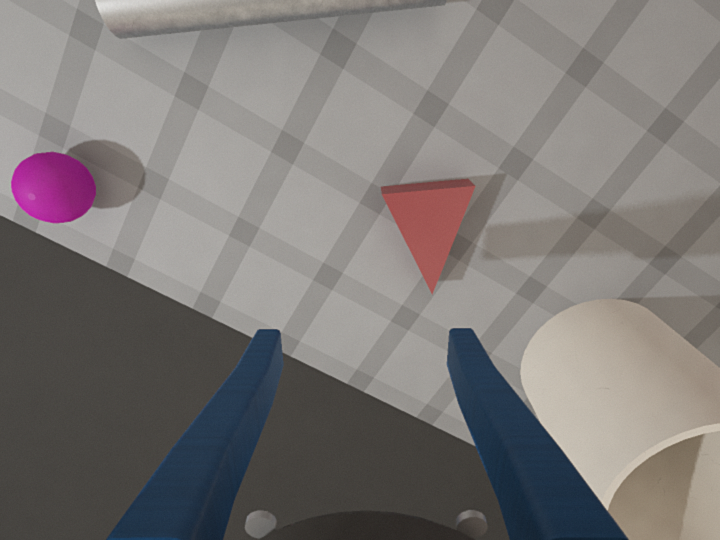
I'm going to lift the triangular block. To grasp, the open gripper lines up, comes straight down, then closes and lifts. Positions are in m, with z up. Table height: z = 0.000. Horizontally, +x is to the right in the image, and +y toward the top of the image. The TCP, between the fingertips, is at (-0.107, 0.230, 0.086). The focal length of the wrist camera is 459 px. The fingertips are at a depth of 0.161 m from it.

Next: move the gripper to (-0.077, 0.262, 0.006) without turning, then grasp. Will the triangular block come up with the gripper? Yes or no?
Yes

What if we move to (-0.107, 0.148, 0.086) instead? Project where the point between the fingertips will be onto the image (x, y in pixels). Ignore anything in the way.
(364, 515)

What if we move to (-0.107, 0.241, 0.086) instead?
(364, 322)

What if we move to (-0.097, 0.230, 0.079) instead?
(391, 337)

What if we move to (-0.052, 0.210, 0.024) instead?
(476, 314)

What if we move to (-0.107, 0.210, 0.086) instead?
(364, 394)

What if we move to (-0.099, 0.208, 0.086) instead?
(386, 399)

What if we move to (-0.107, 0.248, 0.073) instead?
(364, 287)
